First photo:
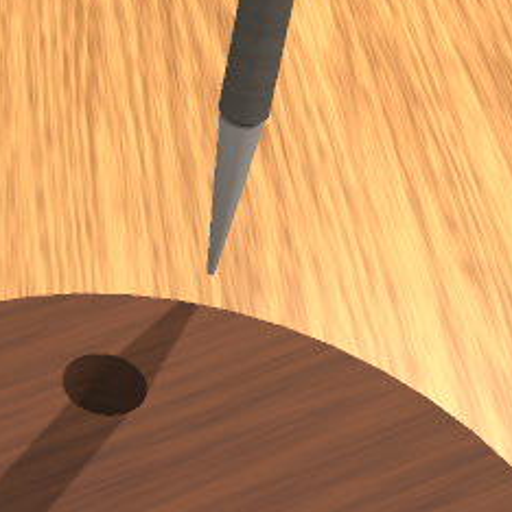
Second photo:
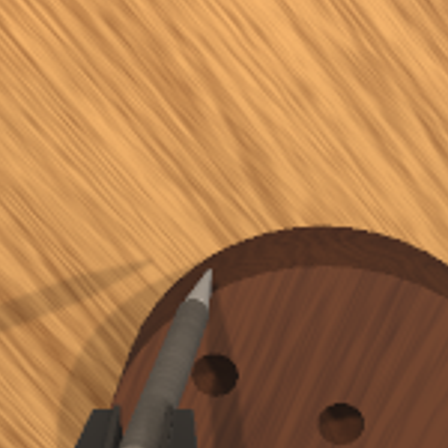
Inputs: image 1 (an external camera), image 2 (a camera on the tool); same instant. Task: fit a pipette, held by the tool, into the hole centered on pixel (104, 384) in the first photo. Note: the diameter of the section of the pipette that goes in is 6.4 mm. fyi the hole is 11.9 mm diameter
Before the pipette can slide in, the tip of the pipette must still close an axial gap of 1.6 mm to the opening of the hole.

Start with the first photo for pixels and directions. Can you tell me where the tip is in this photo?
[210, 272]
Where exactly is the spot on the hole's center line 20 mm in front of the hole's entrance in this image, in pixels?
[124, 279]
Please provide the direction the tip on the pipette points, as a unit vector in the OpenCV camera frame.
[-0.04, 0.80, 0.60]
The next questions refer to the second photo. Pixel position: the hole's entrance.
[215, 375]
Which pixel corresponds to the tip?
[209, 271]
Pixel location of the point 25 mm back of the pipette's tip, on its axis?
[195, 307]
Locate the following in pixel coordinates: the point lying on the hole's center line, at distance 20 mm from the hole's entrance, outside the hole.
[208, 412]
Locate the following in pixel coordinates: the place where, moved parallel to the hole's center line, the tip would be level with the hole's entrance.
[210, 269]
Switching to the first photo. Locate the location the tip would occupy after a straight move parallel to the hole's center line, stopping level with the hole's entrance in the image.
[208, 280]
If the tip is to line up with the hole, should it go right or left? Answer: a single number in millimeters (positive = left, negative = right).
11.4
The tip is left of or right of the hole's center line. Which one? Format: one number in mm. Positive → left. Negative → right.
-11.4
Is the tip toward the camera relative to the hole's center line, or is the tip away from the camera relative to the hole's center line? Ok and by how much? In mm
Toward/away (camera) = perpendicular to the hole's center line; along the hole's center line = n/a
Away, 26.0 mm
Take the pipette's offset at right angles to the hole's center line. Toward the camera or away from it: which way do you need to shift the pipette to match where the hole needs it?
Toward
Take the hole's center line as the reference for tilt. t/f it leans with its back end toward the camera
false
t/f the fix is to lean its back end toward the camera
true
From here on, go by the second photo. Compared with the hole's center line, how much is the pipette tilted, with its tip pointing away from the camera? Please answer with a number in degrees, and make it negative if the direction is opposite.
2
